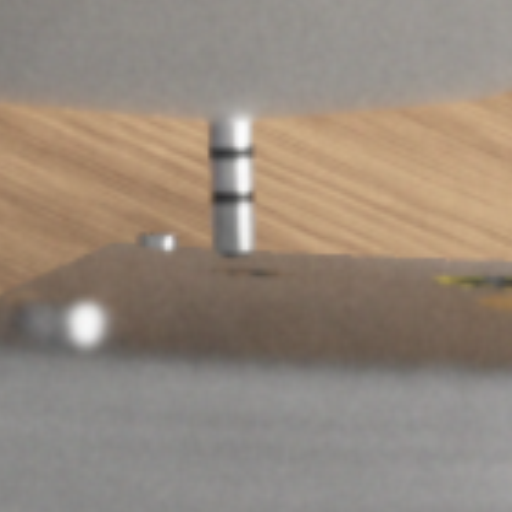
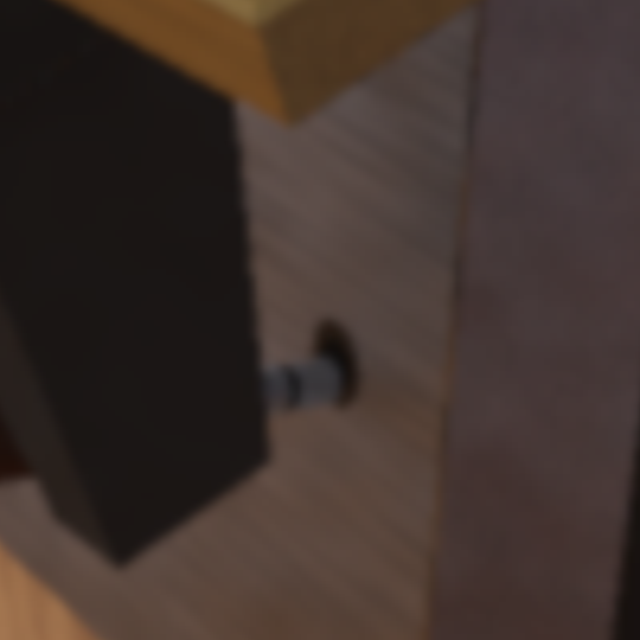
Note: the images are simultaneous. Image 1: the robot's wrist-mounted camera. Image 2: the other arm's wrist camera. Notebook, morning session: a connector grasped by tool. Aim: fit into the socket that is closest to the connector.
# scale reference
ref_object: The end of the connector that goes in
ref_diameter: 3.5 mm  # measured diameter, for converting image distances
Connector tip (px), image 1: (234, 254)
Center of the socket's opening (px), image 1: (252, 272)
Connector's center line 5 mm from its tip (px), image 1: (232, 191)
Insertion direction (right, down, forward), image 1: [-0.05, 0.99, -0.16]
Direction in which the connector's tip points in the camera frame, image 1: [0.03, 1.00, -0.03]
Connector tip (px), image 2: (330, 381)
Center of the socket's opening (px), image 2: (335, 363)
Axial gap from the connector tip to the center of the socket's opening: 1.3 mm
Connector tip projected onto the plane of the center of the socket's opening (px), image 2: (345, 377)
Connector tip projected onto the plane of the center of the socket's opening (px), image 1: (233, 271)
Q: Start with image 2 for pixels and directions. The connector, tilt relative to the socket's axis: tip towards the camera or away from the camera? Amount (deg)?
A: 8 deg away
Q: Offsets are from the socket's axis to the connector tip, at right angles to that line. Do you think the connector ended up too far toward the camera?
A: Yes
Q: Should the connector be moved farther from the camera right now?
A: Yes
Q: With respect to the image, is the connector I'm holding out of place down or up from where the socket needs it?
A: down
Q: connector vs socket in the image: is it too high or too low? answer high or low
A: low
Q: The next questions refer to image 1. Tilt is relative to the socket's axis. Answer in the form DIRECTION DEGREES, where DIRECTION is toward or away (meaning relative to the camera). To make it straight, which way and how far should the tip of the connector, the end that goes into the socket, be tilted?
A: toward 8
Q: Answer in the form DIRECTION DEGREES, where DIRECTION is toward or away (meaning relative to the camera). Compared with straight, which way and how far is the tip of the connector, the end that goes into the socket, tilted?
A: away 8
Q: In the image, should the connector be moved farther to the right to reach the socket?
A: Yes
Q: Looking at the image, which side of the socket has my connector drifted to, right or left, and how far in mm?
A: Left, 1.5 mm
